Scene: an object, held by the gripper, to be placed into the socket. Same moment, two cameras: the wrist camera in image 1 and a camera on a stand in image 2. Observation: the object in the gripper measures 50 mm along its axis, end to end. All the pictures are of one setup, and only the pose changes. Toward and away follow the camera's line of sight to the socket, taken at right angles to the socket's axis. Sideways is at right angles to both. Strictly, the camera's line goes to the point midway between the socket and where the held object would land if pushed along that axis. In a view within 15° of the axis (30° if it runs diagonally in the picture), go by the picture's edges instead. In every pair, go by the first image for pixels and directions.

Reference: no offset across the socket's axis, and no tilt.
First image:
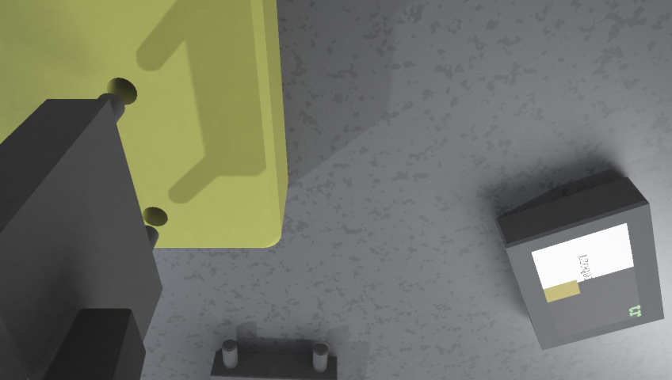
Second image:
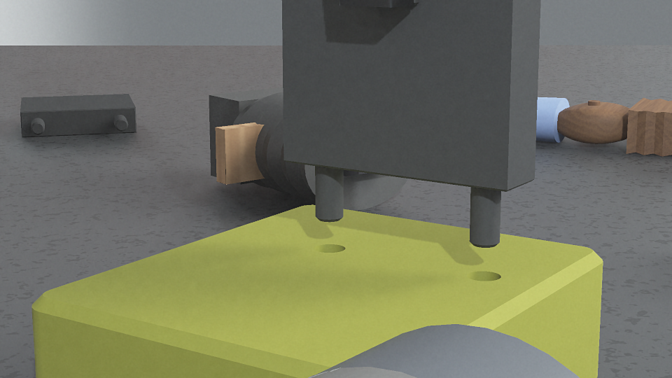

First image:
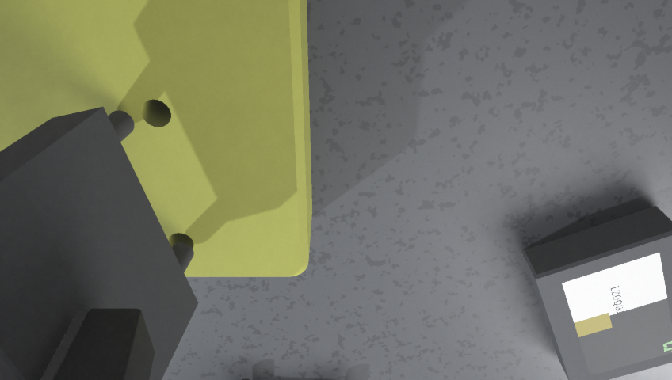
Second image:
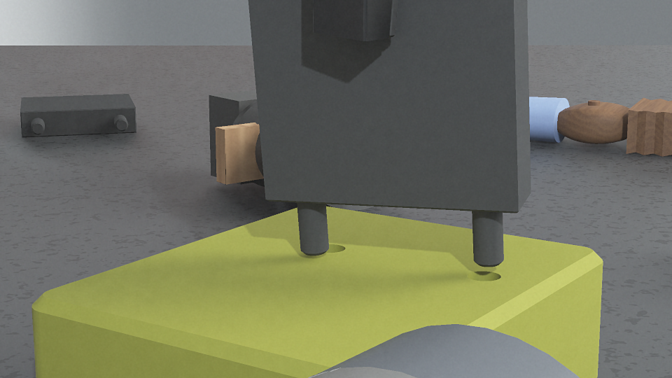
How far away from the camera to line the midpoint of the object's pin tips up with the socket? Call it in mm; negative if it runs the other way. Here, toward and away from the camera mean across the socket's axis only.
-2
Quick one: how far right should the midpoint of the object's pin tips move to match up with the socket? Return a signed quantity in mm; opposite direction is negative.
2
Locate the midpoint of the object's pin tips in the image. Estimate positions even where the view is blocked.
(155, 190)
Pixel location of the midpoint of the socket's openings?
(169, 183)
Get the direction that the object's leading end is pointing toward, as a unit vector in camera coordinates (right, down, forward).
[0.10, -0.50, 0.86]
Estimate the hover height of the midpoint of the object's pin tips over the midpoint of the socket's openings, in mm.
2 mm
